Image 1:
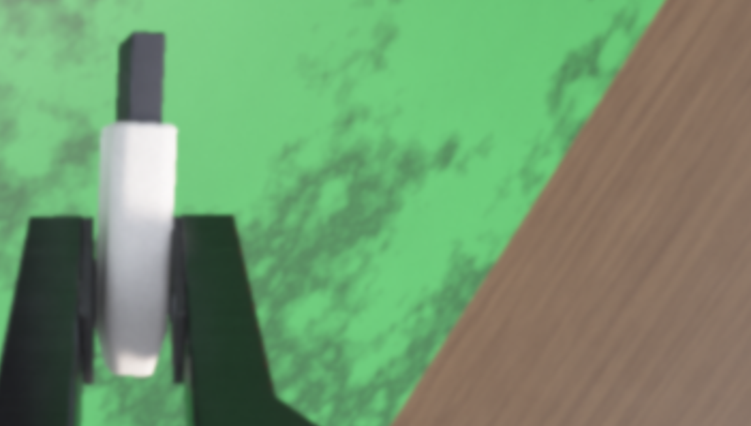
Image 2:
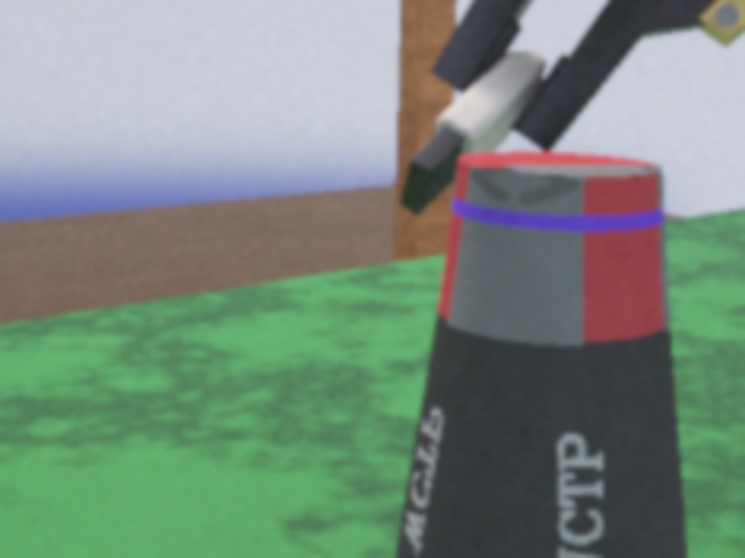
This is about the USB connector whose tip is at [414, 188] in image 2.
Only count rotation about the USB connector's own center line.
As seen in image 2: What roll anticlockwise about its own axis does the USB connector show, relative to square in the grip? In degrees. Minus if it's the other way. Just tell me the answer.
10
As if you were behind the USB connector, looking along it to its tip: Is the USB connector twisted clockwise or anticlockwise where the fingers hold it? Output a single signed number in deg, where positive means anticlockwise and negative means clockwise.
-10
